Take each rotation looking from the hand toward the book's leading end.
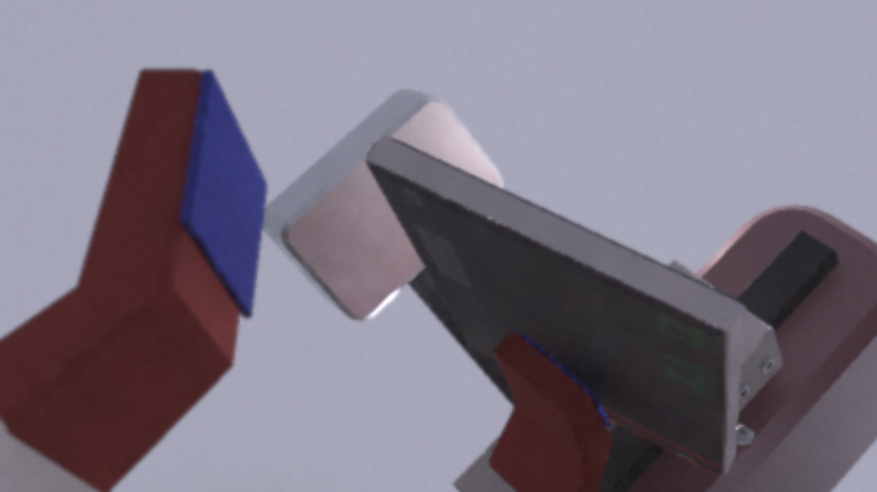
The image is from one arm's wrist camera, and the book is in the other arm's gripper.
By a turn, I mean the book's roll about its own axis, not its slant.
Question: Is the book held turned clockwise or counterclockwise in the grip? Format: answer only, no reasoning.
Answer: clockwise
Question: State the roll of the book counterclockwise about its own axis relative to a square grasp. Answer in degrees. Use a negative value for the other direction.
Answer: -15
